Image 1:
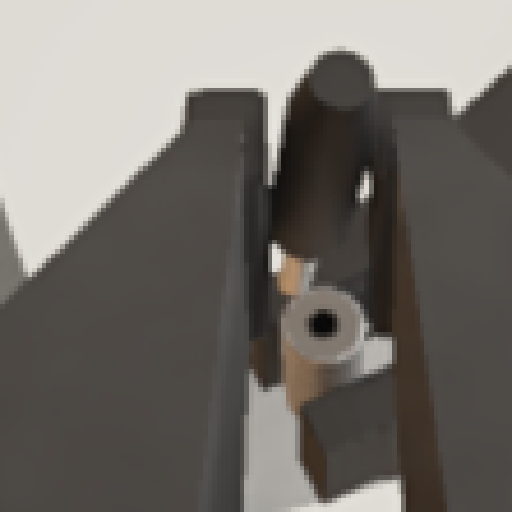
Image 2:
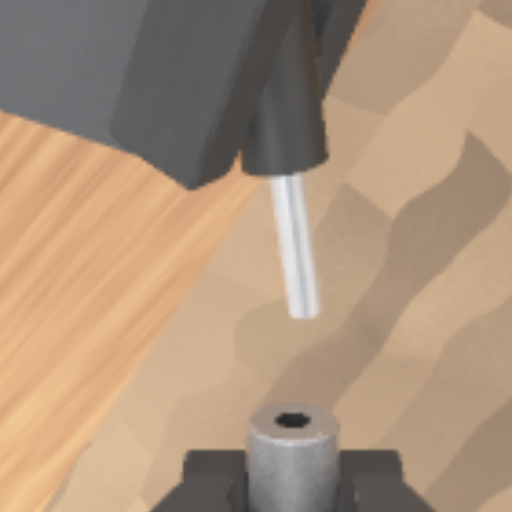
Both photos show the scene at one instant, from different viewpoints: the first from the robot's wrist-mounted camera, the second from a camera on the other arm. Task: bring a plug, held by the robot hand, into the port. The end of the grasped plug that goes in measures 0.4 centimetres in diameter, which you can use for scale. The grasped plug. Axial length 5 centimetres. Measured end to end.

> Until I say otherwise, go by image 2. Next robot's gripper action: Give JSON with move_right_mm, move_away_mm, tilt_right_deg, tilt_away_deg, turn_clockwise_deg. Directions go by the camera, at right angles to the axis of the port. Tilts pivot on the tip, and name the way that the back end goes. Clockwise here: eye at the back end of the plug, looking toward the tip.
{"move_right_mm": -1.5, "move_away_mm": -3.3, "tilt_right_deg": 8, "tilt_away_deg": 3, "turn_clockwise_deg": 0}
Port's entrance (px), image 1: (323, 324)
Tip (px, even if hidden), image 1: (293, 282)
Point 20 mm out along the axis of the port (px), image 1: (322, 250)
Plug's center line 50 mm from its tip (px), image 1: (341, 80)
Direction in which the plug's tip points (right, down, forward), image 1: [-0.12, 0.40, 0.91]
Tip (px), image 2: (306, 315)
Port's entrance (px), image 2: (292, 420)
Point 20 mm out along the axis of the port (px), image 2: (293, 259)
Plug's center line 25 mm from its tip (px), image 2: (275, 95)
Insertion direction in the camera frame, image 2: [0.00, 0.84, 0.55]
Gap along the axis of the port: 12.2 mm
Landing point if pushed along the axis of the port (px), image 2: (305, 408)
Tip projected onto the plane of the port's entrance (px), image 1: (295, 325)
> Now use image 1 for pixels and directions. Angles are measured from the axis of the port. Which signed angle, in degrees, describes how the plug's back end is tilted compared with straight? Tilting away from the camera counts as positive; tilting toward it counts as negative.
-6.1°
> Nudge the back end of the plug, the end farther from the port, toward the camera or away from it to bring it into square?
Away from it
